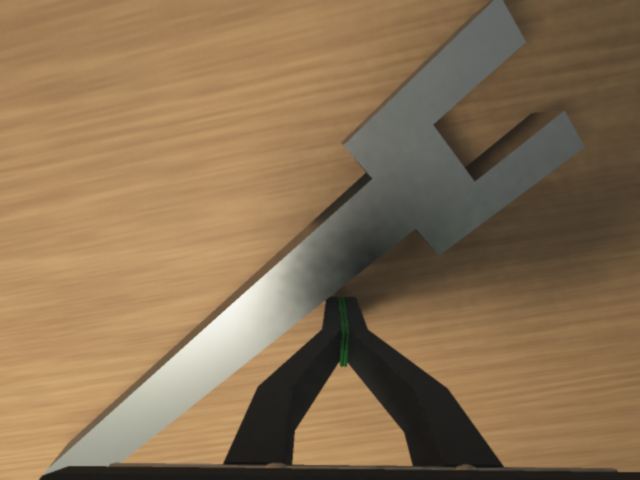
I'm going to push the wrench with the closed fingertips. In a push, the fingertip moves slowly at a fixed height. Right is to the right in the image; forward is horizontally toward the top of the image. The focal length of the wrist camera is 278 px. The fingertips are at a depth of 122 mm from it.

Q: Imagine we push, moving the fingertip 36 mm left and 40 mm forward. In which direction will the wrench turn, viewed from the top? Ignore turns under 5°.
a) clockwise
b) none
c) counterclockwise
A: c

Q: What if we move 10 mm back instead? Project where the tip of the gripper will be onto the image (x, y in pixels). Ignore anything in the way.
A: (339, 330)

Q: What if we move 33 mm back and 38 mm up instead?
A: (345, 456)

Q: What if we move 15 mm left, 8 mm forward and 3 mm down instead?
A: (306, 292)
